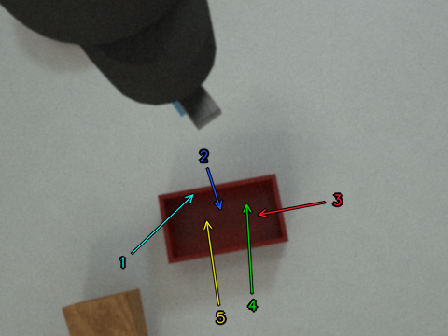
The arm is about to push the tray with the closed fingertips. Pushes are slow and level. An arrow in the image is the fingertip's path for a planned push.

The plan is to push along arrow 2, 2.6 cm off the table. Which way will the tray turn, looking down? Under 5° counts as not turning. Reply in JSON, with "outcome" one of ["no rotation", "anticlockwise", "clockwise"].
{"outcome": "no rotation"}
